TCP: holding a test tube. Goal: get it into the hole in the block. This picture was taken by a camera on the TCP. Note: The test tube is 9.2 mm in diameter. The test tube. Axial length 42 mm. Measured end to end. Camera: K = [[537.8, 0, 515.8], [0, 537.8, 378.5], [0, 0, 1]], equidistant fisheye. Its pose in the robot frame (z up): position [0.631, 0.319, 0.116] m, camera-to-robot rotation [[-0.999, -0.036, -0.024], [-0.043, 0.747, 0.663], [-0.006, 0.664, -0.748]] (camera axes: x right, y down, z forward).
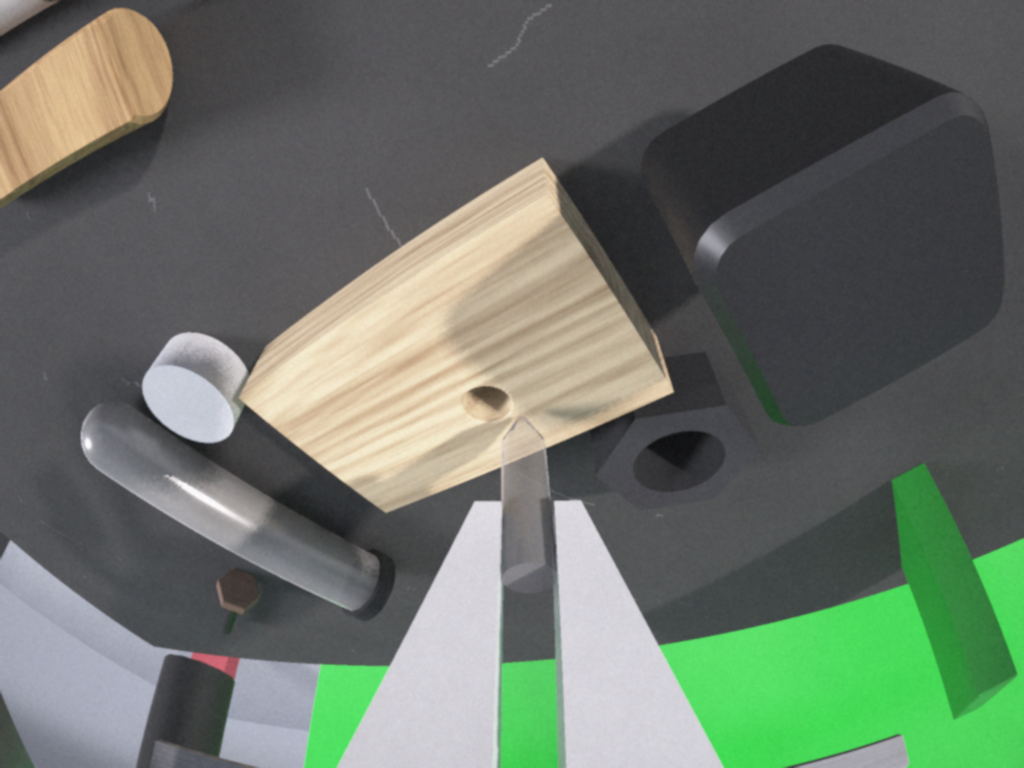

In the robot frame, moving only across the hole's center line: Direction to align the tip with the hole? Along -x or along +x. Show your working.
Move right ≈ -7.9 mm, along [-1.00, -0.01, 0.00]
Move farther from the camera ≈ -0.9 mm, along [-0.01, 1.00, 0.00]
x: -7.9 × -1.0 + -0.9 × -0.01 = 7.9 mm
Answer: +x

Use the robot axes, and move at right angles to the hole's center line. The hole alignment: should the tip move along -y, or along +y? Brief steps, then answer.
Move right ≈ -7.9 mm, along [-1.00, -0.01, 0.00]
Move farther from the camera ≈ -0.9 mm, along [-0.01, 1.00, 0.00]
y: -7.9 × -0.01 + -0.9 × 1.0 = -0.8 mm
Answer: -y

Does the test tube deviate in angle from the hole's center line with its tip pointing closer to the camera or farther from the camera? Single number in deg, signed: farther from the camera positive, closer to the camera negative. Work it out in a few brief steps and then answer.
If it were straight, the test tube would be seen about 46° from end-on
It's seen about 39° from end-on
Its back end leans 46 - 39 = 7° closer to the camera, so its tip points farther from the camera
Answer: 7

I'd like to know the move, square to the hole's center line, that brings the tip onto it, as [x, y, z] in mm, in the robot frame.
[7.9, -0.9, 0.0]

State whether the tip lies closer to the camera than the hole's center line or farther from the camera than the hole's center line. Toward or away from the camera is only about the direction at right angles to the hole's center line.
farther

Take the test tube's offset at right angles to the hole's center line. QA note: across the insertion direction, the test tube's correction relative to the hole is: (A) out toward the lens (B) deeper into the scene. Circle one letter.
A

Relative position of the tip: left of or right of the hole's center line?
right

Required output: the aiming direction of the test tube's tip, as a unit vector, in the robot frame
[0.02, 0.12, -0.99]
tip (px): [521, 419]
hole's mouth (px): [486, 405]
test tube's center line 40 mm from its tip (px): [529, 570]
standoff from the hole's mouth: 3.2 mm
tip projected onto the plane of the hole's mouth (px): [521, 409]
